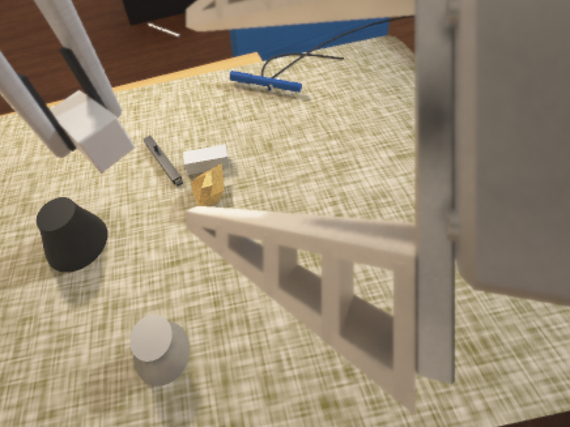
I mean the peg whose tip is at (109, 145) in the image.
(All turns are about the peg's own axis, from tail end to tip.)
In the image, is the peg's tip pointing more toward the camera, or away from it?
toward
